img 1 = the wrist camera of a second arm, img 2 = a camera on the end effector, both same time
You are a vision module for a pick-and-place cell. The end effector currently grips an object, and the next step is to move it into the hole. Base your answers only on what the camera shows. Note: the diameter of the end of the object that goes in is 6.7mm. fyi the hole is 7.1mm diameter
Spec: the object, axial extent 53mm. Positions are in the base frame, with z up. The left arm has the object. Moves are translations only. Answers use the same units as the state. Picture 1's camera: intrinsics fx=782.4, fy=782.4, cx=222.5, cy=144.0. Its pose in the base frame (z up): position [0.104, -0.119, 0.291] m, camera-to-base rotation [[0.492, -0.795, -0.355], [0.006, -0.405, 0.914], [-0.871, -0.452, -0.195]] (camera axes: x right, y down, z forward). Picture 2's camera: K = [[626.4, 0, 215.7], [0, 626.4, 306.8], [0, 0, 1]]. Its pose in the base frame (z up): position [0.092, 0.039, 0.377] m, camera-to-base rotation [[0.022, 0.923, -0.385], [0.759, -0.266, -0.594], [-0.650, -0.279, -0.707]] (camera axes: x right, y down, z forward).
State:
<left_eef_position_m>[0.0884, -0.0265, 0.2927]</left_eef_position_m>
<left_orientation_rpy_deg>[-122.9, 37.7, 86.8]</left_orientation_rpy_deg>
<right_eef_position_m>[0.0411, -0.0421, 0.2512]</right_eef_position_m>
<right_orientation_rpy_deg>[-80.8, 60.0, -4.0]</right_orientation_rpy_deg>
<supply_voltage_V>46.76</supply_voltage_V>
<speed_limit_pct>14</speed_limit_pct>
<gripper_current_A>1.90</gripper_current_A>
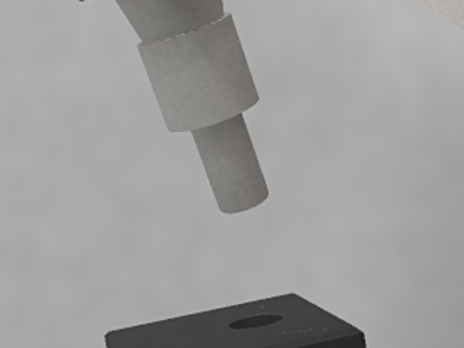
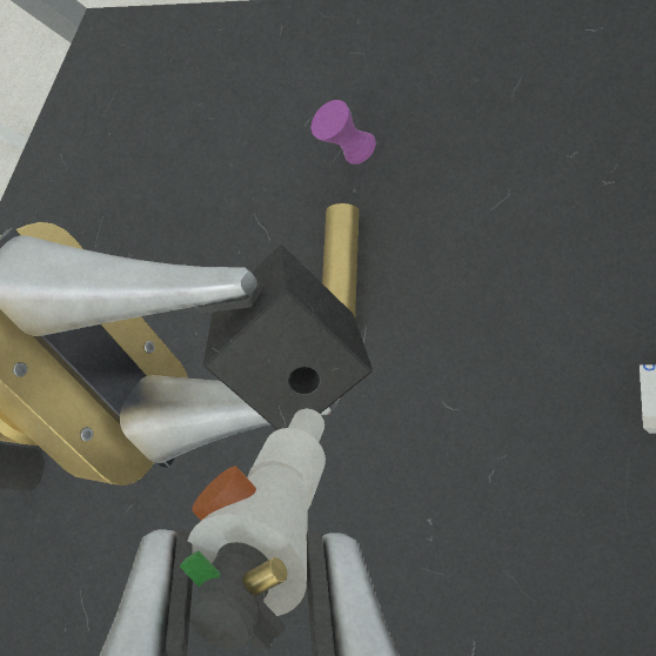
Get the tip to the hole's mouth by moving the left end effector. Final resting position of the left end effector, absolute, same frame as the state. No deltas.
[0.0767, -0.0320, 0.2844]
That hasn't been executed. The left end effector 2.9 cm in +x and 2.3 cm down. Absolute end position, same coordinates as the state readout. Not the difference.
[0.1174, -0.0265, 0.2697]
